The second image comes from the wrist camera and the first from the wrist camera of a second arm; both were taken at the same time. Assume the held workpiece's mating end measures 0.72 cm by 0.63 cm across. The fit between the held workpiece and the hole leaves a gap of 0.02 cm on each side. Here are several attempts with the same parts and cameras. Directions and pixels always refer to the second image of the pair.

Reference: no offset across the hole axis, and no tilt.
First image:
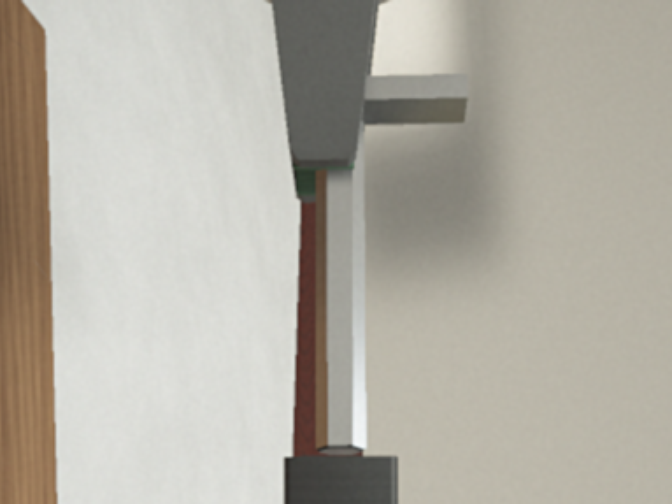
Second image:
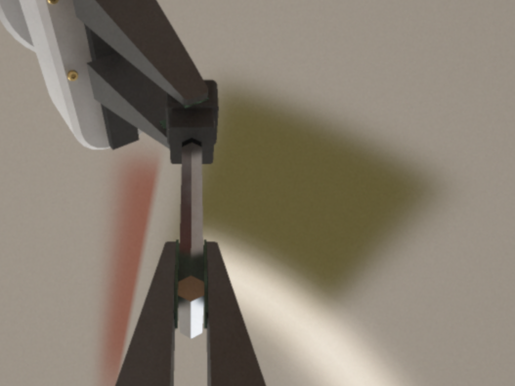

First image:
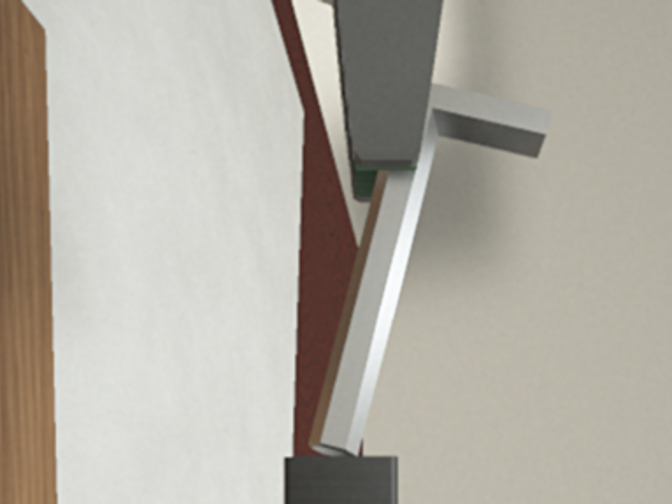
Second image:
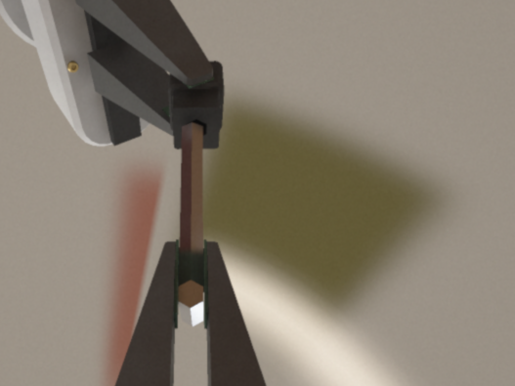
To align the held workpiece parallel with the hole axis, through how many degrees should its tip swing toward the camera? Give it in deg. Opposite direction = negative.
-14.3

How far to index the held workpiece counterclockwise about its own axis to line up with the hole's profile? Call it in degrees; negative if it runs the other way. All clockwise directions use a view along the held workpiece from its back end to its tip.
-0.8

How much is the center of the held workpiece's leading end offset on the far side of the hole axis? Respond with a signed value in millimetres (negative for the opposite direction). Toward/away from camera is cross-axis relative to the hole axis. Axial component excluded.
-1.2
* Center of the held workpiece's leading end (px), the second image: (192, 129)
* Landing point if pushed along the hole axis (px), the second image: (192, 126)
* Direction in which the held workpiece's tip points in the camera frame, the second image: [0.02, -0.92, 0.39]

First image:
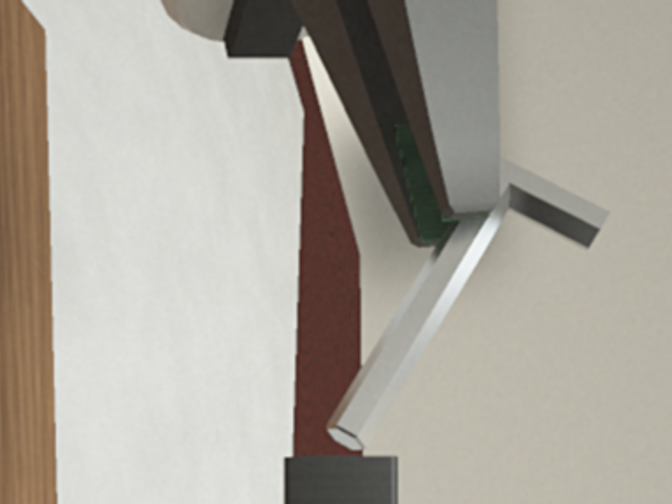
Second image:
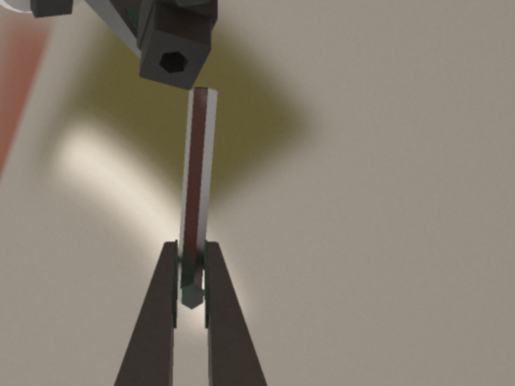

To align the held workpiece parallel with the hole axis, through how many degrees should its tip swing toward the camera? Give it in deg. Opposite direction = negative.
-31.1

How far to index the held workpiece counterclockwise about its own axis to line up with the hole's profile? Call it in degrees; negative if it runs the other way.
-0.2

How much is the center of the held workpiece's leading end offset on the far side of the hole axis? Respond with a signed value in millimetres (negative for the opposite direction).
3.3
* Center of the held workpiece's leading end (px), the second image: (203, 89)
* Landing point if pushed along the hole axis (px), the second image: (203, 73)
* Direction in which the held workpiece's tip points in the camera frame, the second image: [0.07, -0.99, -0.16]

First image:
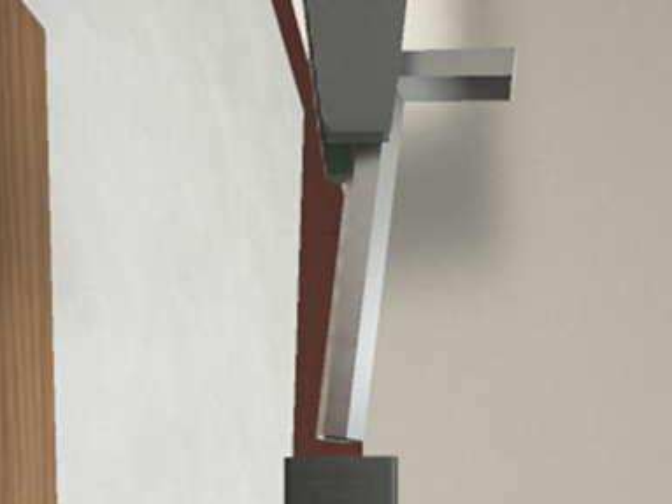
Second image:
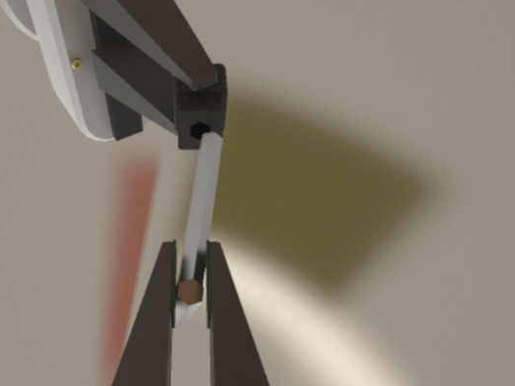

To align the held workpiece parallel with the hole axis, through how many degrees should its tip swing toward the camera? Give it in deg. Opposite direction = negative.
-6.7

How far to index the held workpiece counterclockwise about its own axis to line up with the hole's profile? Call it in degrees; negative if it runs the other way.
12.4

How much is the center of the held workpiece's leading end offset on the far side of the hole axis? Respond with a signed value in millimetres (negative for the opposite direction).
-0.1
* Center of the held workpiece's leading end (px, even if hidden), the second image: (211, 139)
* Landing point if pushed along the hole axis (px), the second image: (211, 130)
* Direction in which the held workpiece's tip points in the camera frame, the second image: [0.16, -0.87, 0.47]
